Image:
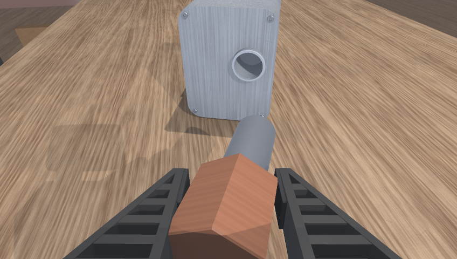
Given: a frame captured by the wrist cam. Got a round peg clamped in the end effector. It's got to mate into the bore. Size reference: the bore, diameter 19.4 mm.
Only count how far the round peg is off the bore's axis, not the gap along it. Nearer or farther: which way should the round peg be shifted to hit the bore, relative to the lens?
Nearer
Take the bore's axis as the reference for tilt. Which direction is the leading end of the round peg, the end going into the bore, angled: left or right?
right
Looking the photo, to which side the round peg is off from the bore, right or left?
Right
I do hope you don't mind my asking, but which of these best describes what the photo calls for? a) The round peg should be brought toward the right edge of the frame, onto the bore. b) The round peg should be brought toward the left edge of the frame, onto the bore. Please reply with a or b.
b
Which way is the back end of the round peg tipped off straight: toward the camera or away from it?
The back end is tipped toward the camera.
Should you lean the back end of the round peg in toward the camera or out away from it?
away
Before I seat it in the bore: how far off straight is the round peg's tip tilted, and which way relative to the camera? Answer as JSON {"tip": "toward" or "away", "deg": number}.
{"tip": "away", "deg": 5}
